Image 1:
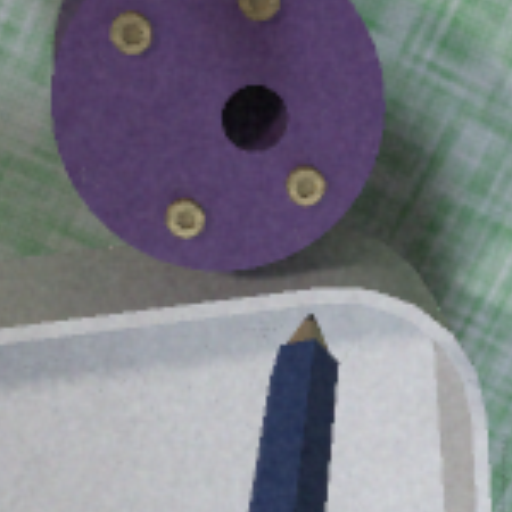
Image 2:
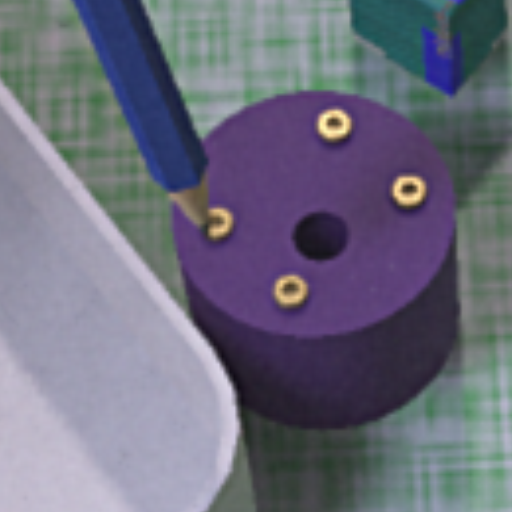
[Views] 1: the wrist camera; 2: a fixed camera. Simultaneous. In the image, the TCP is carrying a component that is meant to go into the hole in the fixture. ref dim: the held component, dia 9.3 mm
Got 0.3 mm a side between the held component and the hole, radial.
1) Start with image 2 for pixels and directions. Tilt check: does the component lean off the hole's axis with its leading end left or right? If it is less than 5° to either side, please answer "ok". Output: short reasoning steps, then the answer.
Leading end at (208, 234)
50 mm back along its center line: (120, 29)
If it were straight, that would be at (172, 57)
The difference has a component of 48.0 px left
At about 6.93 px/mm, that's 48.0 / 6.93 = 6.9 mm
Its rear end leans asin(6.9 / 50) = 8° that way, so its leading end points right
So: right

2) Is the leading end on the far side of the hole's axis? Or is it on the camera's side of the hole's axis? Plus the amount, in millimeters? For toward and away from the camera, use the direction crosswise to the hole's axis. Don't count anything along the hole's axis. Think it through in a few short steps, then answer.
Image 2: leading end at (208, 234), hole at (320, 236)
Image 1: leading end at (311, 316), hole at (254, 118)
Let g be the gap along the axis, d the offset away from image 2's camera, and s the offset to the right in image 2
s ≈ -18.3 mm
In image 2 it looks 2.4 mm out along the axis: 0.51 g + 0.86 d + 0.03 s = 2.4
In image 1 it looks 27.6 mm out along the axis: 0.24 g - 0.65 d - 0.72 s = 27.6
Solving: g = 26.6 mm, d = -12.4 mm
So: camera's side, 12.4 mm

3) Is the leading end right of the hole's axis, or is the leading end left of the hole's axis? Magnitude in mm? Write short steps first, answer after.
Leading end at (208, 234), hole at (320, 236)
Gap along the axis ≈ 26.6 mm
Pushed straight in, it lands at (224, 315)
Its miss has a component of 107.7 px left
Scale that way ≈ 5.9 px/mm
Offset = 107.7 / 5.9 = 18.3 mm
So: left, 18.3 mm

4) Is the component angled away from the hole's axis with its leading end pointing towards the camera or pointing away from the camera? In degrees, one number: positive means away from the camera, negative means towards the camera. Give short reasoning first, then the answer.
Leading end at (208, 234)
50 mm back along its center line: (120, 29)
If it were straight, that would be at (172, 57)
The difference has a component of 38.8 px away from the camera
At about 5.79 px/mm, that's 38.8 / 5.79 = 6.7 mm
Its rear end leans asin(6.7 / 50) = 8° that way, so its leading end points towards the camera
So: -8
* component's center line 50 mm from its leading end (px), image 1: (288, 496)
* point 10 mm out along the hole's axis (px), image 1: (261, 135)
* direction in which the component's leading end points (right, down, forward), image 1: [0.02, -0.53, 0.85]
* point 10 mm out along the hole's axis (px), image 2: (316, 205)
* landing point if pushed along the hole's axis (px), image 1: (289, 259)

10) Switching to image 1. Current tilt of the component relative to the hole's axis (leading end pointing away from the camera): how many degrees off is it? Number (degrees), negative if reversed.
-1
